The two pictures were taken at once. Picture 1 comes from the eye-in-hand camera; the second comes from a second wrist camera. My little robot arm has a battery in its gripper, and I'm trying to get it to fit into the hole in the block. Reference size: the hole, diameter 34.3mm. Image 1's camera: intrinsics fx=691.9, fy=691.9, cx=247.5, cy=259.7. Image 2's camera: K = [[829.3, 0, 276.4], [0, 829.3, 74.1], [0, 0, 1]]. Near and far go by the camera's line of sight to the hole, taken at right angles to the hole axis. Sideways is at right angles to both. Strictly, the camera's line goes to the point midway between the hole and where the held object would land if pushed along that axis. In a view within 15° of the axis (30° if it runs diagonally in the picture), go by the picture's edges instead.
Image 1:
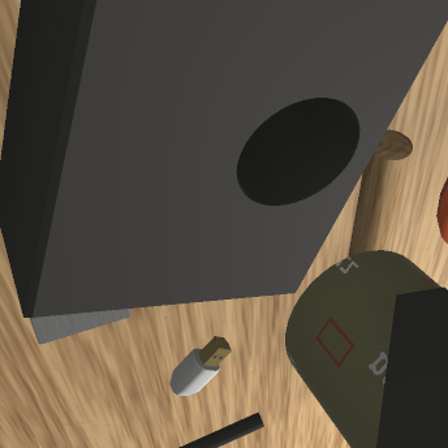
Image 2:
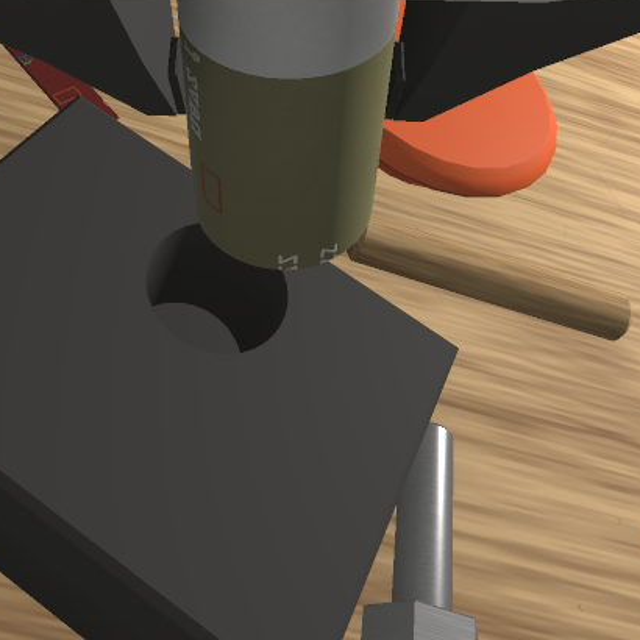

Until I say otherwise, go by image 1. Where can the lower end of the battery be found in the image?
(355, 318)

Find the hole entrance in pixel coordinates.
(299, 155)

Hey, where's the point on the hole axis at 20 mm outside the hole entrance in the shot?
(335, 208)

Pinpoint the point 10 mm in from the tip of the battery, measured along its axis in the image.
(381, 346)

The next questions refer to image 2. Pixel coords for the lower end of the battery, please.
(283, 197)

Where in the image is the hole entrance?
(218, 284)

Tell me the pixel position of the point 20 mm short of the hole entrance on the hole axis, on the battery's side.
(242, 237)

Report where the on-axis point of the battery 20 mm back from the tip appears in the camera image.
(285, 119)

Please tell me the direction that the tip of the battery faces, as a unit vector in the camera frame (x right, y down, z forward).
[-0.01, 0.75, 0.66]

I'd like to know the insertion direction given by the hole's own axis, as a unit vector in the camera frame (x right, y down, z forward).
[-0.30, 0.68, 0.66]

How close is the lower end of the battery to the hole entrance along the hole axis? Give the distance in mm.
49 mm

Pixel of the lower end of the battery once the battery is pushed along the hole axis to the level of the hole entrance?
(215, 324)

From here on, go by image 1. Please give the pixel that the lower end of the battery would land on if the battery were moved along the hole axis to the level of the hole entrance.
(262, 169)

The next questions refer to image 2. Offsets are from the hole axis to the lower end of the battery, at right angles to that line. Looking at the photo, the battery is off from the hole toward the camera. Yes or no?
Yes

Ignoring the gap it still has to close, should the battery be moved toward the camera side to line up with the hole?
No
